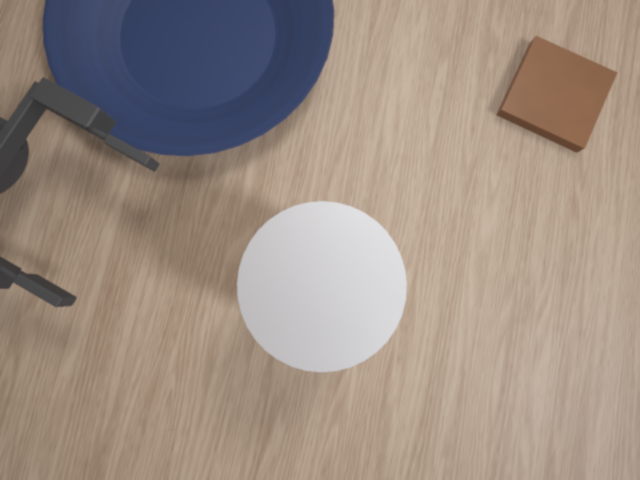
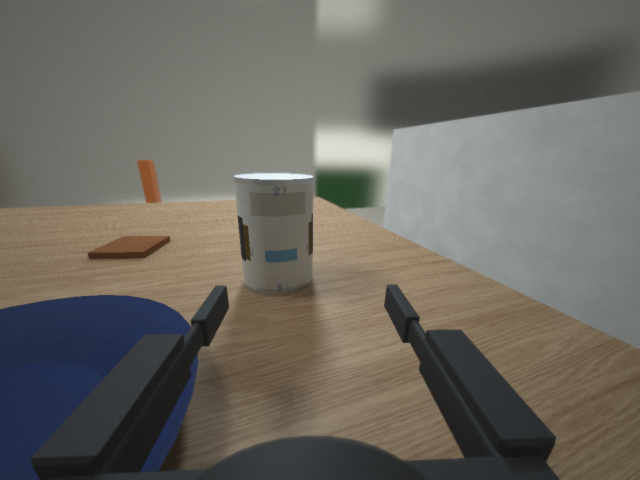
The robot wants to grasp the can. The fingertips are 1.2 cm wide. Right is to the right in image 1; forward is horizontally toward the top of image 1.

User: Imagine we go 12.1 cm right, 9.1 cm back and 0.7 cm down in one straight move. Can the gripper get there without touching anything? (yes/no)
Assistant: no
